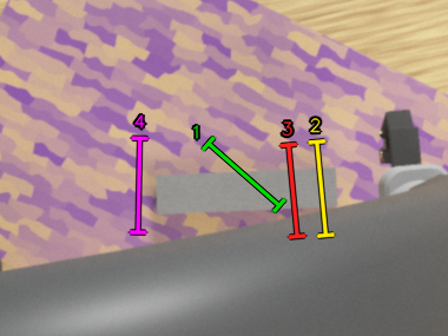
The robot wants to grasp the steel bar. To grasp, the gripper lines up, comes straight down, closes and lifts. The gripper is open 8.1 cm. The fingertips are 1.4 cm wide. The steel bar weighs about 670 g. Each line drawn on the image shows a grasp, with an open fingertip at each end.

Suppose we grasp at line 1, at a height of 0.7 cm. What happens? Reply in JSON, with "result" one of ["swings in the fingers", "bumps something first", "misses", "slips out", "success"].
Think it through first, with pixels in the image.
Open fingertips: (208, 143) and (279, 205)
Way in: a finger hits the steel bar at (284, 200).
Answer: {"result": "bumps something first"}
